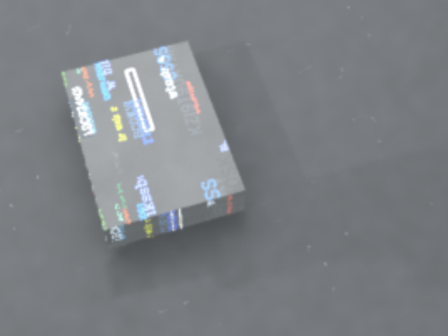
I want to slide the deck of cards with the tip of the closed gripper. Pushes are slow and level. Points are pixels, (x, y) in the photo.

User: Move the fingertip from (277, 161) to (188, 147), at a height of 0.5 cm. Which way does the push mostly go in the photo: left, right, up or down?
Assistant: left

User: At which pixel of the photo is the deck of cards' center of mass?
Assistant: (150, 138)

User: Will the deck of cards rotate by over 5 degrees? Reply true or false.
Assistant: false
